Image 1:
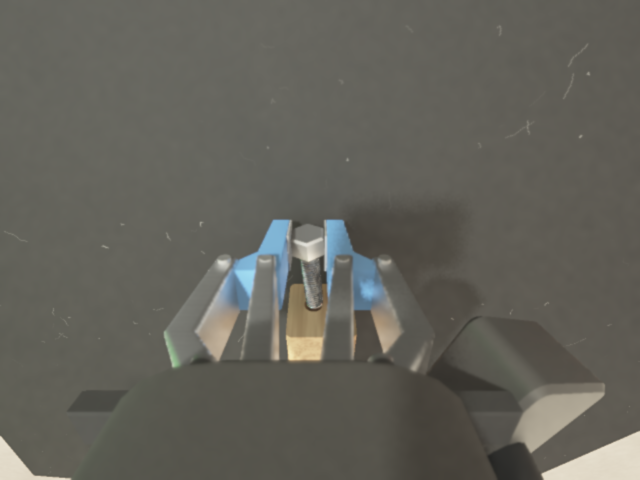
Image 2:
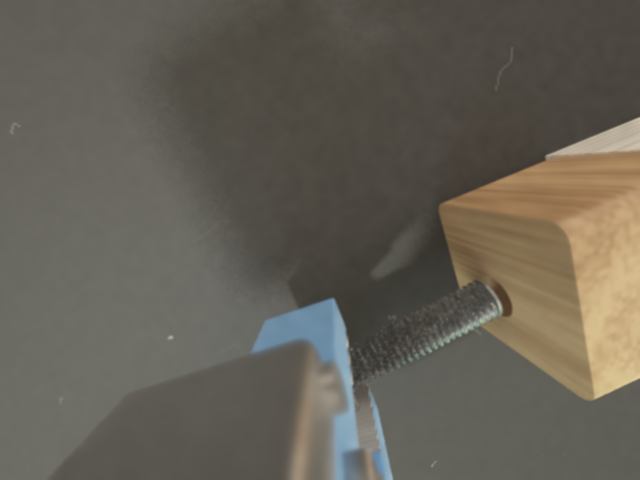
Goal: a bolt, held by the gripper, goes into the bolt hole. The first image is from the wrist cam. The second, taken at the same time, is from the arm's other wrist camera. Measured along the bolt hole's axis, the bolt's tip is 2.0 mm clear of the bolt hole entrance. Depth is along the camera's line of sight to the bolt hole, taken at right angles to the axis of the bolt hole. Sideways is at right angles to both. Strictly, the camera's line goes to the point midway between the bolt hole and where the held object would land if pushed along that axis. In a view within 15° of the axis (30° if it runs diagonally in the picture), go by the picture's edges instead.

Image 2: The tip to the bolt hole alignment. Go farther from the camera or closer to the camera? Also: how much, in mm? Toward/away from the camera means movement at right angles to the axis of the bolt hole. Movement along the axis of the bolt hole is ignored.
0 mm
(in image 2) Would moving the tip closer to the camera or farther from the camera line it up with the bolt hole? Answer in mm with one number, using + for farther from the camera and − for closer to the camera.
0
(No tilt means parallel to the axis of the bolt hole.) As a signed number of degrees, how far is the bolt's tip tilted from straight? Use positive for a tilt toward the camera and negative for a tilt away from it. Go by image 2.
+2°
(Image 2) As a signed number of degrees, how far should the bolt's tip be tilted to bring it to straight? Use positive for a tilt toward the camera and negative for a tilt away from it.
-2°
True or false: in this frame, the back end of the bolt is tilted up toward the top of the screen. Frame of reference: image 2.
False
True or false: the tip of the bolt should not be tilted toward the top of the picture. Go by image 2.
True
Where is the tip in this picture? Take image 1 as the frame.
[314, 302]
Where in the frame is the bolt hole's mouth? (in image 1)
[313, 304]
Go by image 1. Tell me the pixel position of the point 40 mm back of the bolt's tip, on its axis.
[308, 248]
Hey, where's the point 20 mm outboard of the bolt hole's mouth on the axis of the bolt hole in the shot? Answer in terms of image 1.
[313, 279]
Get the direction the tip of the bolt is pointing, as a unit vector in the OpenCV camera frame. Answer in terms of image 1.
[0.07, 0.78, 0.62]
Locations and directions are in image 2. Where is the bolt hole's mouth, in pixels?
[495, 296]
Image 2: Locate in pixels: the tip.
[487, 297]
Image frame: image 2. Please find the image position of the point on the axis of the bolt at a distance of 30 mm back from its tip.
[378, 353]
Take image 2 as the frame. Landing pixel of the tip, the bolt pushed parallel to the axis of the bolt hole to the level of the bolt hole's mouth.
[495, 294]
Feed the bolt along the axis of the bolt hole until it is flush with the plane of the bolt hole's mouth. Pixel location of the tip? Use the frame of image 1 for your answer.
[314, 304]
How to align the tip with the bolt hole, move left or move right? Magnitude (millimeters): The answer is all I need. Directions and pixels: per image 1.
Left, 1 mm
